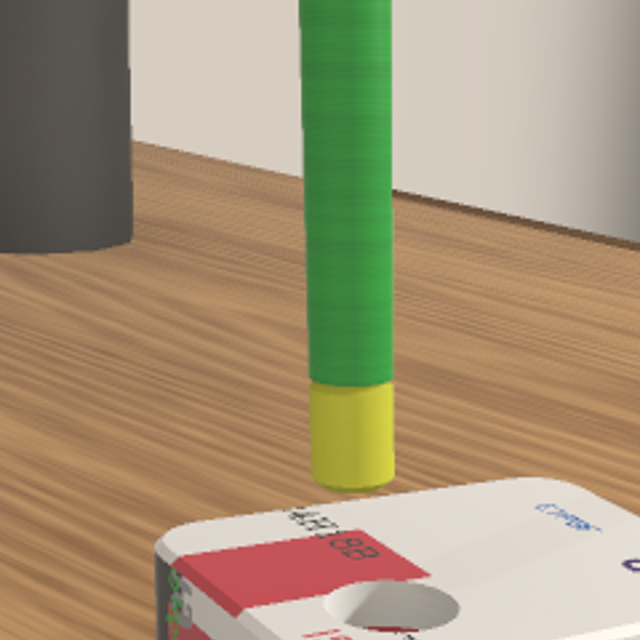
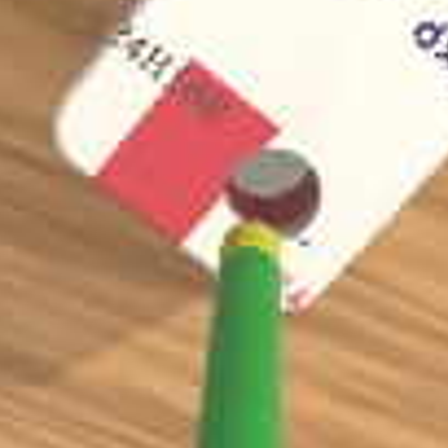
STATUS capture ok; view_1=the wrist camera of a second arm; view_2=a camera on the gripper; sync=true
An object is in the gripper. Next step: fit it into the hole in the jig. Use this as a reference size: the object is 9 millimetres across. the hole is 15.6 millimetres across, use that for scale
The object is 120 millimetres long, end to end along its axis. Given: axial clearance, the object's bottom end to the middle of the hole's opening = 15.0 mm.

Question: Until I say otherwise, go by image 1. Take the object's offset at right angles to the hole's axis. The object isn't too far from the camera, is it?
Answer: No, it isn't.
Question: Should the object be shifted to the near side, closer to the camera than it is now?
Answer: No
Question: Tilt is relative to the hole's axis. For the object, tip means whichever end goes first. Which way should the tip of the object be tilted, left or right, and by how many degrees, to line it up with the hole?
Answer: Left, 2 degrees
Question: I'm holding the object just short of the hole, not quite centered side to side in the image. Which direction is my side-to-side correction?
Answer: Rightward.
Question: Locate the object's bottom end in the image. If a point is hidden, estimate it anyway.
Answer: [352, 484]
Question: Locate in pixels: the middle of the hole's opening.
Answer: [392, 605]
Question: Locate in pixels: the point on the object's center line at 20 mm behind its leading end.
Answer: [349, 301]
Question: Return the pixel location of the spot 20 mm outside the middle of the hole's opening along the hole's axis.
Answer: [398, 437]
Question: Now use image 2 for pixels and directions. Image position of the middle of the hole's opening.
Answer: [273, 195]
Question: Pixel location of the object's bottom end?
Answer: [250, 247]
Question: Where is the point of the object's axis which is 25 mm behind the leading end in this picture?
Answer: [246, 311]
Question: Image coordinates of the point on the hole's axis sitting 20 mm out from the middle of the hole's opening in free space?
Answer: [278, 236]
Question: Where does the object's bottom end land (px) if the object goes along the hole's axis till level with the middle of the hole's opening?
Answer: [248, 215]
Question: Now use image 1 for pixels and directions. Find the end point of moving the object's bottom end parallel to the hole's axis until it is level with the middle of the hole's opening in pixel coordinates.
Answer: [349, 610]
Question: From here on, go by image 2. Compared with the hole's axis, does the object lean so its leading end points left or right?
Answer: Right
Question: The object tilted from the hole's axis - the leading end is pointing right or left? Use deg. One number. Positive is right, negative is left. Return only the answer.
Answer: +3
